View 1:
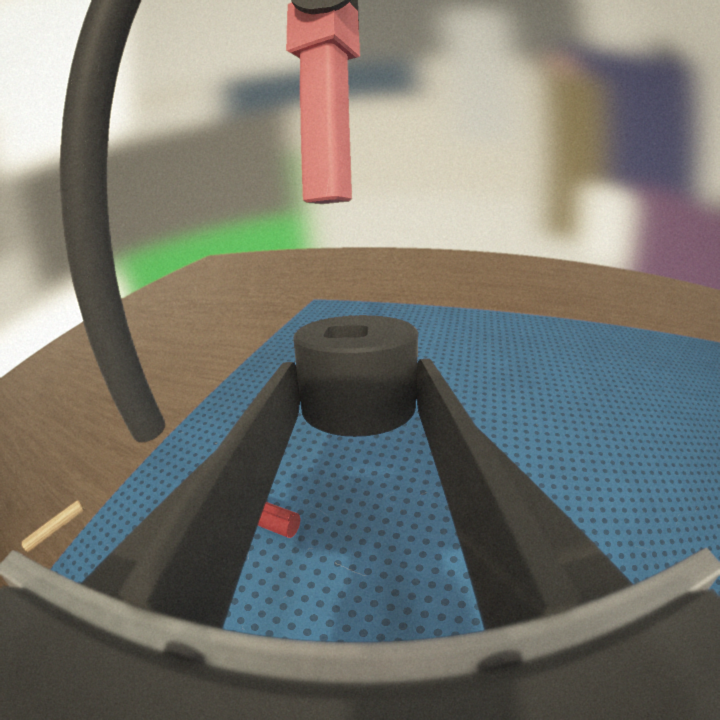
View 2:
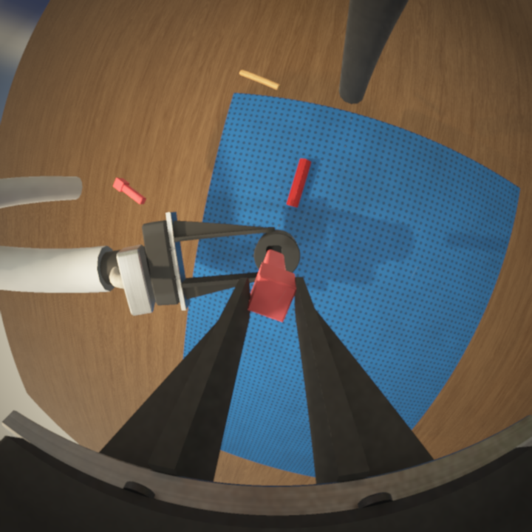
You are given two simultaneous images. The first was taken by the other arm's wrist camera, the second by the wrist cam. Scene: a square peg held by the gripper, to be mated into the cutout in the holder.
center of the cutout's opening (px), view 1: (346, 331)
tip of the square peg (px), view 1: (328, 201)
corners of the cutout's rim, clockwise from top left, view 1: (328, 326), (368, 325), (367, 337), (321, 338)
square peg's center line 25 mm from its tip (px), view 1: (325, 137)
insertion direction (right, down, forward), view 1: [0.03, 0.93, 0.36]
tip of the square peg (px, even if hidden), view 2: (273, 259)
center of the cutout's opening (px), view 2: (274, 253)
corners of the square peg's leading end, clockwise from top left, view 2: (269, 250), (283, 255), (278, 268), (264, 263)
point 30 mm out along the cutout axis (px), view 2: (273, 259)
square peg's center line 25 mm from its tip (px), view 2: (273, 267)
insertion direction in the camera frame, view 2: [0.04, -0.25, 0.97]
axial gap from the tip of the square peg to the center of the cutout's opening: 49 mm
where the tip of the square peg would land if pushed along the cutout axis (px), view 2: (274, 248)
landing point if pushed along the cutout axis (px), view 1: (334, 331)

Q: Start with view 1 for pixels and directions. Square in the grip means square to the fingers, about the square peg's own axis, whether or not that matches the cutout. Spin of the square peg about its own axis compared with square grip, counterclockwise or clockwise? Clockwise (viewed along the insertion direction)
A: clockwise

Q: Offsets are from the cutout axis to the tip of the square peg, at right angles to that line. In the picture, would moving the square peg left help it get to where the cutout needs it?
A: No

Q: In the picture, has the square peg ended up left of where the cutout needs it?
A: Yes

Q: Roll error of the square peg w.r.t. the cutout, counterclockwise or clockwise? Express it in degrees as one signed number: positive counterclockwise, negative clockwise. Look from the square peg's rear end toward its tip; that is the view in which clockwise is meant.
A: -22

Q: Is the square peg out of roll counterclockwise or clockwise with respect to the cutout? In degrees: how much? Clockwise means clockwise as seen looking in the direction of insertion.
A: 22 degrees clockwise
